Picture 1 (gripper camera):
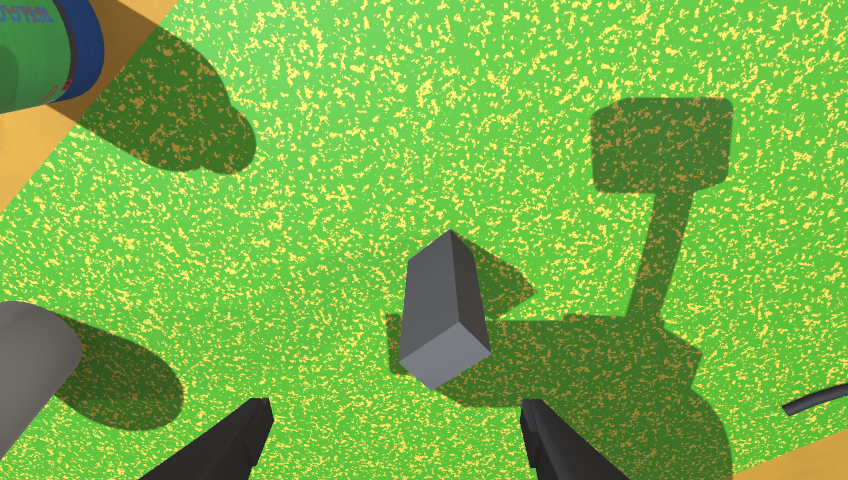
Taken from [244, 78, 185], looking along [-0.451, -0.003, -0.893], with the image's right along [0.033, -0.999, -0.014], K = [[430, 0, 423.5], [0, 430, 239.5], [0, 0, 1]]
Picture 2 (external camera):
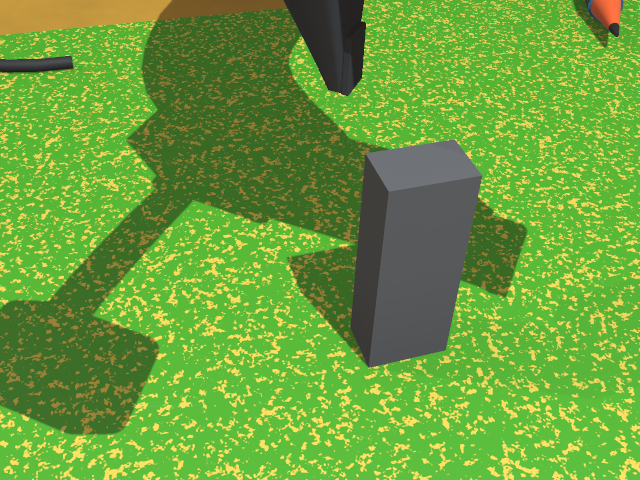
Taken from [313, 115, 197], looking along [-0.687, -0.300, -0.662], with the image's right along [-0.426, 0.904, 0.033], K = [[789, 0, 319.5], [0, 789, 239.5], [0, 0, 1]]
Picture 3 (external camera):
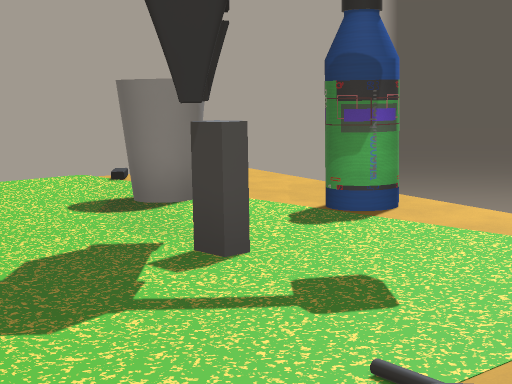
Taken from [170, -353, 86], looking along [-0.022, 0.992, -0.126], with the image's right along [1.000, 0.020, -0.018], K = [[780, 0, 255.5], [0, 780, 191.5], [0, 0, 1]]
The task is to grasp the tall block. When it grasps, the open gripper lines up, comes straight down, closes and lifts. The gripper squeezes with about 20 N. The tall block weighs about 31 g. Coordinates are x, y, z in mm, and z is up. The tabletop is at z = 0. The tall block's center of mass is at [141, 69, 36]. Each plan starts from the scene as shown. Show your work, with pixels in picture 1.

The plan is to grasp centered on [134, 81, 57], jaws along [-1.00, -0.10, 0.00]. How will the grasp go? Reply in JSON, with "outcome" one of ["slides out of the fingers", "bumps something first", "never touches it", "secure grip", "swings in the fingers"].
Open fingertips: [401, 248] and [418, 422]
Their height above the table: 57 mm
Way in: clear.
The fingers overlap it by 14 mm from their tips.
They meet a corner or a slope.
That's too steep for friction to hold.
Answer: {"outcome": "slides out of the fingers"}

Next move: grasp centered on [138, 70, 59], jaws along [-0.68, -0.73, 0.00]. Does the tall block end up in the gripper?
Open fingertips: [356, 272] and [513, 399]
Their height above the table: 59 mm
Way in: clear.
The fingers overlap it by 13 mm from their tips.
Width at the pads: 18 mm
Once gripped, the pads press on it head-on.
Weight: about 31 g
Center of mass: [442, 298], 3 mm horizontally from the middle of where it's gripped
The pads can hold that.
Answer: Yes.

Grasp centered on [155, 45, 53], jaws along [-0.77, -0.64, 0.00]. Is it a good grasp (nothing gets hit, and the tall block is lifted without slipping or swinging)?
Open fingertips: [442, 213] and [566, 366]
Their height above the table: 53 mm
Way in: clear.
Between the pads: nothing. They close 8 mm to the side of it.
Answer: No.

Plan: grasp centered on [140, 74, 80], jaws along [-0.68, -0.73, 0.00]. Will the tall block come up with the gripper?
Open fingertips: [332, 301] and [513, 440]
Their height above the table: 80 mm
Way in: clear.
Between the pads: nothing. They close 8 mm short of it.
Answer: No
